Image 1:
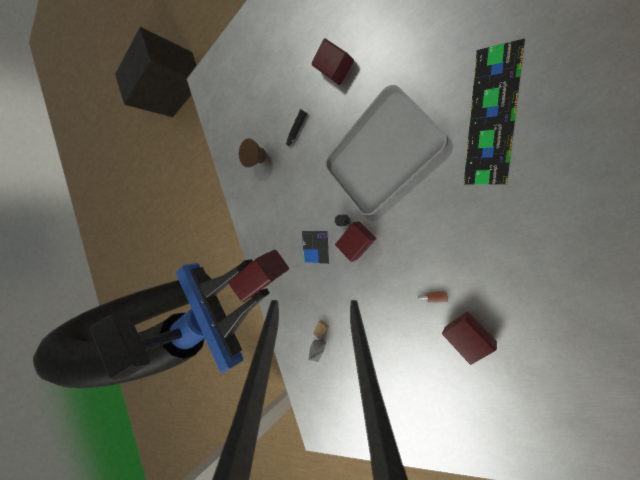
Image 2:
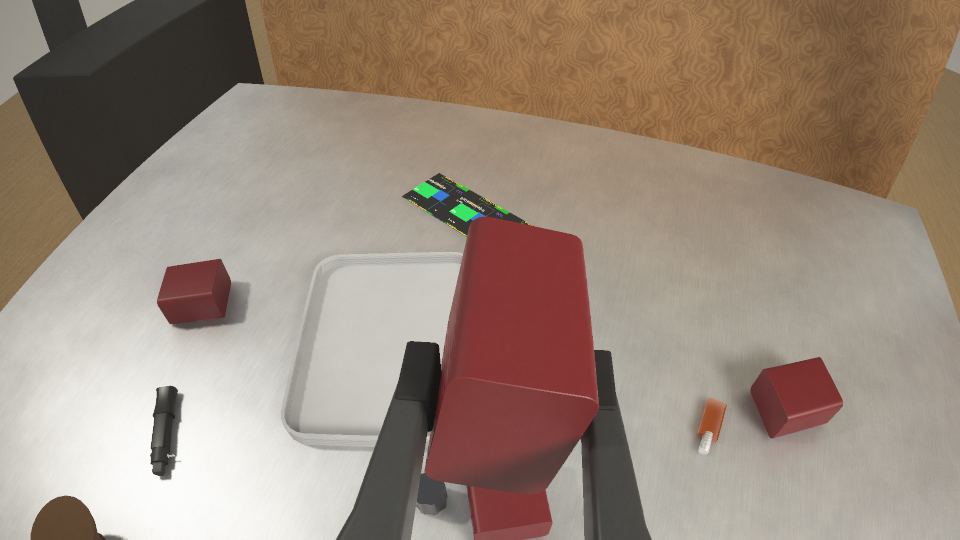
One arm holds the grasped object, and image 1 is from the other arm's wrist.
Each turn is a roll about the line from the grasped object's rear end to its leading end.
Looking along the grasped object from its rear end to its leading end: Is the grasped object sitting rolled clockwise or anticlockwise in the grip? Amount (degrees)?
11 deg clockwise

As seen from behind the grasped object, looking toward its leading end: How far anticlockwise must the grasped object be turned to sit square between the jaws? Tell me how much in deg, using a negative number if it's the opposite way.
11
